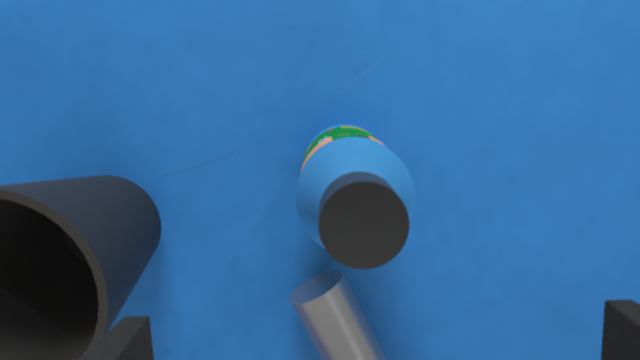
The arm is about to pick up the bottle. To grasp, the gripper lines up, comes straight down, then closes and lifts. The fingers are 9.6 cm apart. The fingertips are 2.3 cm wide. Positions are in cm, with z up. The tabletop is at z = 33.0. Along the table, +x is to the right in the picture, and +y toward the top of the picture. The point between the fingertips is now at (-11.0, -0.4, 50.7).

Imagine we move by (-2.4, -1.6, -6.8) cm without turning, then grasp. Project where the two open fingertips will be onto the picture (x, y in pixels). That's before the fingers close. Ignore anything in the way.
(153, 302) and (421, 293)

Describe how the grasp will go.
The fingers miss it, and close on air.
